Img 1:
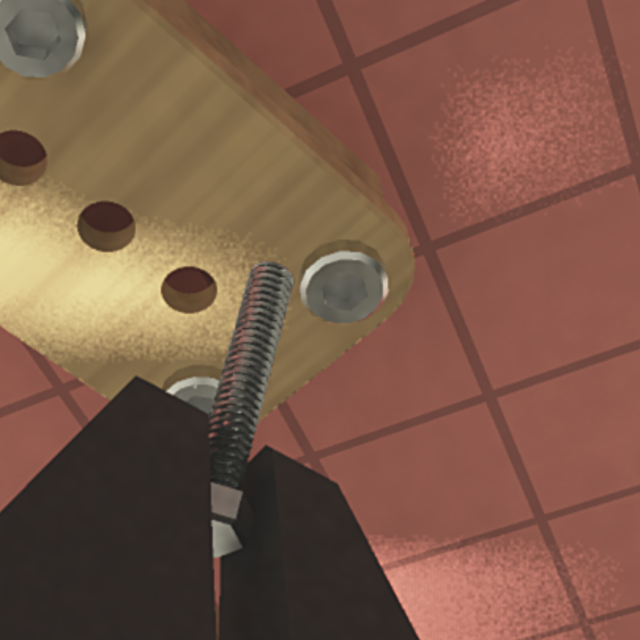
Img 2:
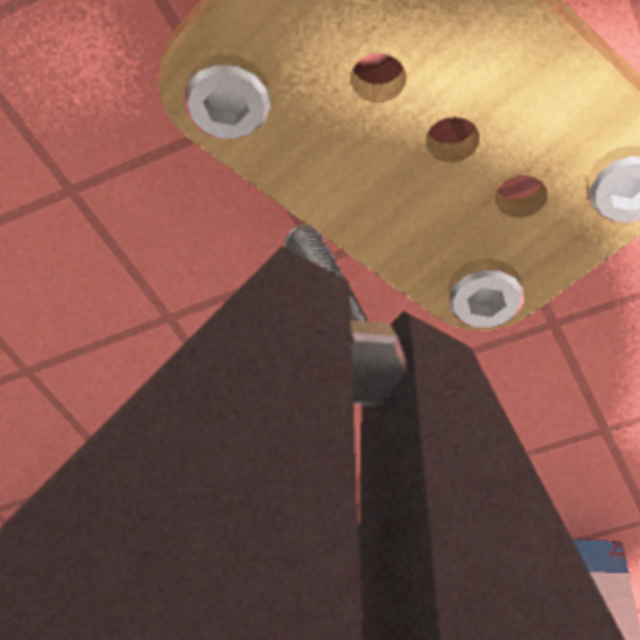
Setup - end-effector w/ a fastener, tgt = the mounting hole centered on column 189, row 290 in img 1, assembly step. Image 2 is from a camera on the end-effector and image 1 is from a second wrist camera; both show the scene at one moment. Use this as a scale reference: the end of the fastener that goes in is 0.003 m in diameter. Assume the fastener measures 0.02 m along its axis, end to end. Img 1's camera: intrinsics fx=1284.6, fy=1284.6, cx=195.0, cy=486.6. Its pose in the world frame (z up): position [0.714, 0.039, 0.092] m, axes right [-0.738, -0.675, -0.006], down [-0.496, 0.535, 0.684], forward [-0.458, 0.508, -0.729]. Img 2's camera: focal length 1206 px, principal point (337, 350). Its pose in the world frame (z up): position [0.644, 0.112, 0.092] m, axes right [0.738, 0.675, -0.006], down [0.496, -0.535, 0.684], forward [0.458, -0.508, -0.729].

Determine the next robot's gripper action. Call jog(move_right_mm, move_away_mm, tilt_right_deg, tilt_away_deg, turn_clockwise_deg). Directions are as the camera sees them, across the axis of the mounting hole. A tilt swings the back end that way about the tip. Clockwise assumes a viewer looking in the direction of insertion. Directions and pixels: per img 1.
jog(-5.7, 7.7, 13, -14, 0)
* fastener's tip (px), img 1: (272, 275)
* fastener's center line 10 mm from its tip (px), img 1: (239, 398)
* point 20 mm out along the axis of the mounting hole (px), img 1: (186, 472)
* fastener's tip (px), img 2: (303, 242)
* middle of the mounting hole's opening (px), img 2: (378, 78)
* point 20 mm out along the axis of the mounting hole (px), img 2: (384, 244)
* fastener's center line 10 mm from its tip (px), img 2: (332, 301)
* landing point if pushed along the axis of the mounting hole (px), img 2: (306, 166)
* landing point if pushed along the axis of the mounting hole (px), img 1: (266, 196)
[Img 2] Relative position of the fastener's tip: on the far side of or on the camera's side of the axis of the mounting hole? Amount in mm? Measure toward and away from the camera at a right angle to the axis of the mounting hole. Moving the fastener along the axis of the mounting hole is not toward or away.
7.9 mm to the far side
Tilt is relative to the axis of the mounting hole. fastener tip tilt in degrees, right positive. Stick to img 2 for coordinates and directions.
-13
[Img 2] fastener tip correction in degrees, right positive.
13
